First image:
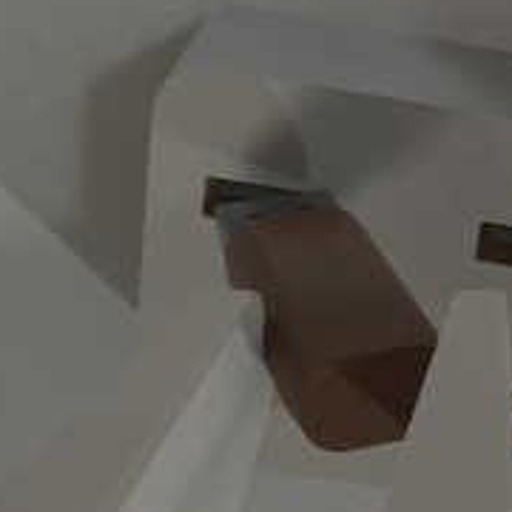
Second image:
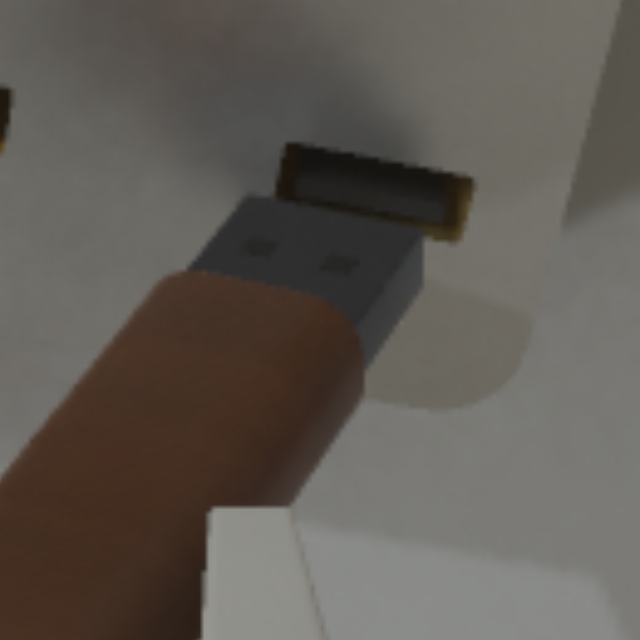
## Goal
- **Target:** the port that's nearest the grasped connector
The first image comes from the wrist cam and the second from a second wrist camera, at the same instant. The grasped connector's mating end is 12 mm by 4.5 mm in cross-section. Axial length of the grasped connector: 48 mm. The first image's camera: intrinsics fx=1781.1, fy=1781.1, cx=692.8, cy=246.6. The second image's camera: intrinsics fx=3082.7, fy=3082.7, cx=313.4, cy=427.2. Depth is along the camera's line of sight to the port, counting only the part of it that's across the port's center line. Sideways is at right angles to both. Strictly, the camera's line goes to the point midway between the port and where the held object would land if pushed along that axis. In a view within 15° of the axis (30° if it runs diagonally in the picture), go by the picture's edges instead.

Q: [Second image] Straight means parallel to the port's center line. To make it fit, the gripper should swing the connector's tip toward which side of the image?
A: Left
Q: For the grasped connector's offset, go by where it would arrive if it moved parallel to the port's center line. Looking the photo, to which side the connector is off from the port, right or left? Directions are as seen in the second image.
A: Left
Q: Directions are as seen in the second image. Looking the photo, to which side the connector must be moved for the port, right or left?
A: Right
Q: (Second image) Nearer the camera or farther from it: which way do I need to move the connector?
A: Nearer the camera.
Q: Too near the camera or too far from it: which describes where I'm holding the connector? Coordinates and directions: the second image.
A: Too far from it.
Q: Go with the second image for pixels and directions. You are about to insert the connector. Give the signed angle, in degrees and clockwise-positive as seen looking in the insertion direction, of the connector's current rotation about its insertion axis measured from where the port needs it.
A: -11.2°
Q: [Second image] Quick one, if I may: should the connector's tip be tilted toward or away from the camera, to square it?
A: Away
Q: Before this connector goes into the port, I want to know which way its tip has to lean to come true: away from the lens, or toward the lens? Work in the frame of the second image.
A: Away from the lens
